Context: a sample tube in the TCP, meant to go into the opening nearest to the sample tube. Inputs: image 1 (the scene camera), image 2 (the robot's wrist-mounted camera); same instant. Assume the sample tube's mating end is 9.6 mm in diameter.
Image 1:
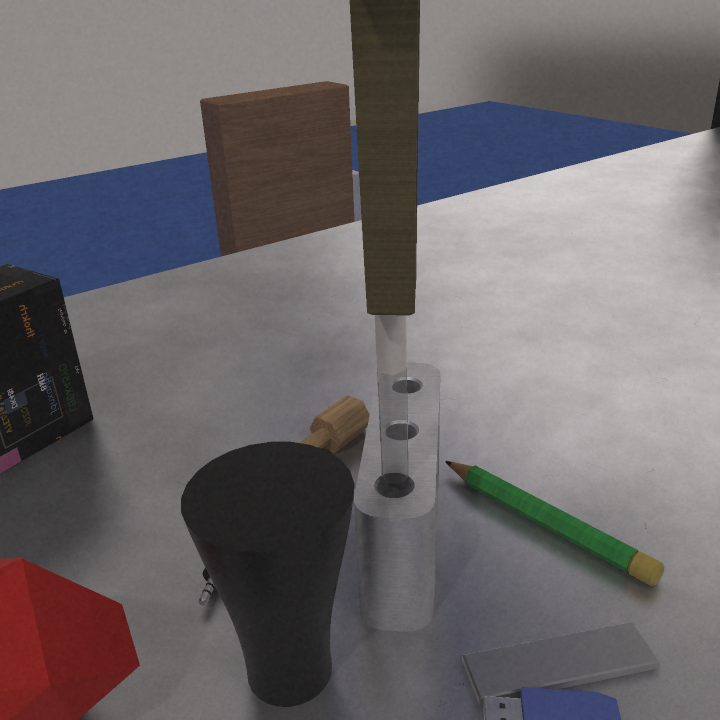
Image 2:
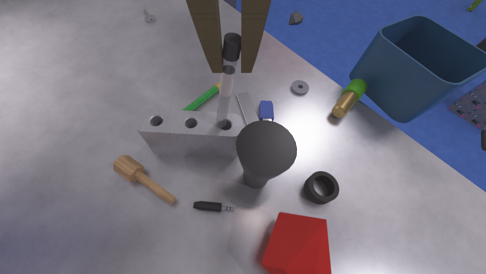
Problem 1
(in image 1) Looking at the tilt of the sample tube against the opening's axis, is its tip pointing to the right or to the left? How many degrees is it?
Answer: 0 degrees
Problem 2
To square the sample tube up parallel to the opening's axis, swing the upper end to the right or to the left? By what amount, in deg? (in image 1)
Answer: 0 degrees
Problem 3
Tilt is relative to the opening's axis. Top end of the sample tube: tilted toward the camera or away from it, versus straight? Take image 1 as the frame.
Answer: Toward
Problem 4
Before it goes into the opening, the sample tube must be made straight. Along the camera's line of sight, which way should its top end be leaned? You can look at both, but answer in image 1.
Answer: Away from the camera
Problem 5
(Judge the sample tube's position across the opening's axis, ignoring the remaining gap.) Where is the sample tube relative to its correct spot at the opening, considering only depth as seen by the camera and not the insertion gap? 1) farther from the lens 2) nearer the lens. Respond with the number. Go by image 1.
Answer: 1
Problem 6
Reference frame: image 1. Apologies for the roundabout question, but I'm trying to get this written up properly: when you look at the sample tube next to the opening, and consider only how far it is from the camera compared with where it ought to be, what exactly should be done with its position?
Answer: Move it closer to the camera
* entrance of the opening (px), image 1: (394, 485)
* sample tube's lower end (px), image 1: (395, 475)
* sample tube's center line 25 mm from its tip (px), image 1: (393, 421)
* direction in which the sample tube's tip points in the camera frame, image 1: [0.05, 0.83, 0.56]
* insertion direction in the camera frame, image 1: [0.04, 0.88, 0.47]
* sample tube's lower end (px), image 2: (220, 124)
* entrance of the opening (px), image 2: (225, 124)
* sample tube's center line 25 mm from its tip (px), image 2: (222, 109)
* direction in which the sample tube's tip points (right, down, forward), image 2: [-0.16, 0.49, 0.86]
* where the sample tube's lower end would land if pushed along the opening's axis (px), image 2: (220, 124)
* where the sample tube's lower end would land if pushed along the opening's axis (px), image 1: (395, 476)
